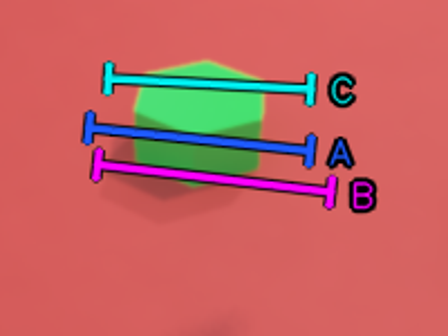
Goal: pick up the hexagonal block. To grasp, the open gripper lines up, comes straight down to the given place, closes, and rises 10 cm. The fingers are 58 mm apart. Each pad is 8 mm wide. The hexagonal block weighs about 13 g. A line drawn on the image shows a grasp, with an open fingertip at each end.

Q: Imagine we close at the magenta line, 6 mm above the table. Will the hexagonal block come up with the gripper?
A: No.
